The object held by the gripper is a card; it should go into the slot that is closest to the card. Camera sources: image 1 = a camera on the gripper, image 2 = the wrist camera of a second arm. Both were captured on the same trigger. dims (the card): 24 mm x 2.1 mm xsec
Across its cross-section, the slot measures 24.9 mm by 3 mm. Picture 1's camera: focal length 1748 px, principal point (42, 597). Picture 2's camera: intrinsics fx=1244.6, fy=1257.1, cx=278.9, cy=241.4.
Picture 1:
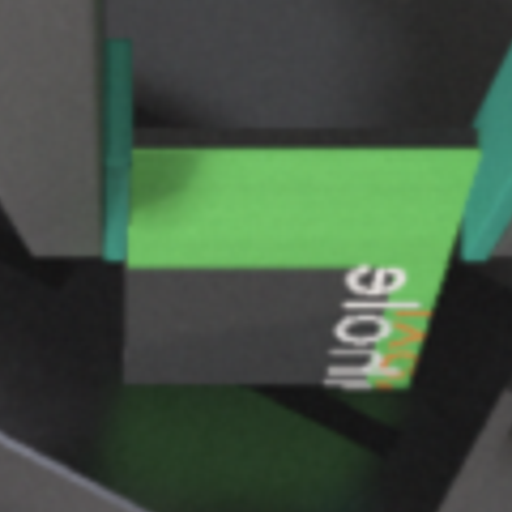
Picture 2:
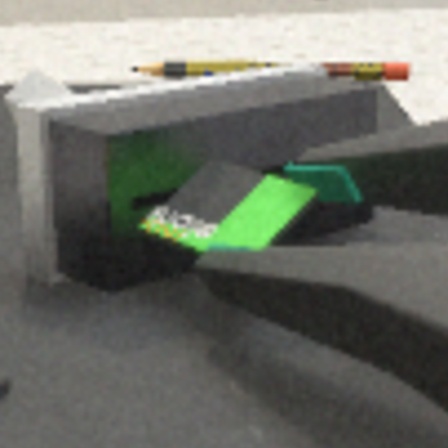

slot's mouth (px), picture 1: (264, 379)
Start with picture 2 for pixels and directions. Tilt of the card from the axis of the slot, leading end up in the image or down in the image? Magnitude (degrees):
up, 1°
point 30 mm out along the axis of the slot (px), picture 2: (268, 222)
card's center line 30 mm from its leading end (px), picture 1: (301, 156)
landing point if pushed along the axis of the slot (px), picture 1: (264, 377)
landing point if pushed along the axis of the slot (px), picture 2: (175, 195)
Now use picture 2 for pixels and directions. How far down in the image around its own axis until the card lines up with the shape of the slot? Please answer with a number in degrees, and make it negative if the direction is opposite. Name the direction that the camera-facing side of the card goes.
-29
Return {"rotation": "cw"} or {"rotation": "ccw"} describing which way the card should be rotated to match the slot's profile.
{"rotation": "cw"}
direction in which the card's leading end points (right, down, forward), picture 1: [0.03, 0.39, 0.92]
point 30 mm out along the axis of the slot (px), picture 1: (313, 188)
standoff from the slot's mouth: 0.5 mm
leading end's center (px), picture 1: (264, 375)
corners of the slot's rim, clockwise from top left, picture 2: (130, 197), (218, 178), (218, 191), (130, 211)
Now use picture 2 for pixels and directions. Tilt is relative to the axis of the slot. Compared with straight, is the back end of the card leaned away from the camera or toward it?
Away from the camera
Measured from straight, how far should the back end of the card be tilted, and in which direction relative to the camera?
4°, toward the camera
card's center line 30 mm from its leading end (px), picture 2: (276, 228)
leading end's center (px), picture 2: (177, 195)
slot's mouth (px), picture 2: (175, 194)
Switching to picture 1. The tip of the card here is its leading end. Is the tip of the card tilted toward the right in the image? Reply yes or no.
yes
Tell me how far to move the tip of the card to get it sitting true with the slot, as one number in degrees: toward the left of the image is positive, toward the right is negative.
2°
